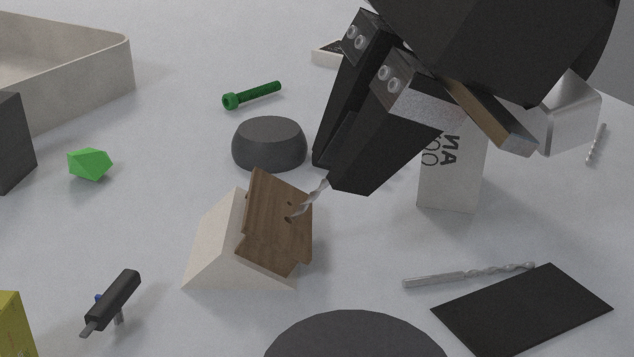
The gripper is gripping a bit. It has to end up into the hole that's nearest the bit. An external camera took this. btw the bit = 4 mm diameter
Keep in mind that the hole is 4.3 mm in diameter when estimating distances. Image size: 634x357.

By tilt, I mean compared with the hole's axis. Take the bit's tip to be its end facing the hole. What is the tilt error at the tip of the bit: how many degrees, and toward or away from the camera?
15° away from the camera
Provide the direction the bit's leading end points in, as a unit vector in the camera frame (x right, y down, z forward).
[-0.51, 0.58, 0.64]
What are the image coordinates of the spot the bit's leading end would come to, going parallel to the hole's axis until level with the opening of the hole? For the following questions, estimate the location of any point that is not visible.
(291, 220)
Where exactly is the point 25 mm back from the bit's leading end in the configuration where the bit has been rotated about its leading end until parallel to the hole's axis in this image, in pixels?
(322, 177)
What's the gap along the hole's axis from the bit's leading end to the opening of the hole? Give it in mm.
2 mm
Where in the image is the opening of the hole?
(288, 220)
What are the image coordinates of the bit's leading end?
(293, 217)
